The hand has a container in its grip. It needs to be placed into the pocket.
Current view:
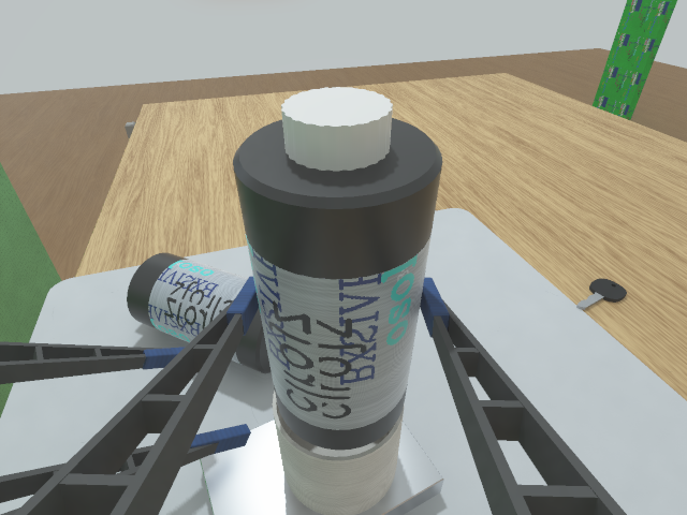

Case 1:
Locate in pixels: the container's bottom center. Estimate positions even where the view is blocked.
(340, 388)

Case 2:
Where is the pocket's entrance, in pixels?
(338, 396)

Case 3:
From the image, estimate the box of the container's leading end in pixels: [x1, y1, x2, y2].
[281, 341, 400, 447]

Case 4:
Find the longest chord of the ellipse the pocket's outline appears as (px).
124

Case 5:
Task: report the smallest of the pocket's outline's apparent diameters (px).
107

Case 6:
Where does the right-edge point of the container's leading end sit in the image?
(399, 387)

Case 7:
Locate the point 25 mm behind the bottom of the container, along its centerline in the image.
(340, 355)

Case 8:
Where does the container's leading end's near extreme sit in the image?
(342, 447)

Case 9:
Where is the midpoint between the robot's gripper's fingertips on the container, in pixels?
(339, 286)

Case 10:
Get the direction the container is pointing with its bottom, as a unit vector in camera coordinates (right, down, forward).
[0.01, 0.78, 0.63]

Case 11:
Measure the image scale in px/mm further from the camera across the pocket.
1.7

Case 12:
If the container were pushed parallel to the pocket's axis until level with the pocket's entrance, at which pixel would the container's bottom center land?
(340, 405)

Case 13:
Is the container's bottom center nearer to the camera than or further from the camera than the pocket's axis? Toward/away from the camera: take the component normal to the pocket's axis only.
Nearer

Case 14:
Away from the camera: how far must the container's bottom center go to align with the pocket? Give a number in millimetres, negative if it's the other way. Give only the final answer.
5.1

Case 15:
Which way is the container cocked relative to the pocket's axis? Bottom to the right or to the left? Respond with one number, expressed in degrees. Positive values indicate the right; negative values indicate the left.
0

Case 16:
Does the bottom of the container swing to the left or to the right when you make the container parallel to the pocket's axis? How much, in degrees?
0°
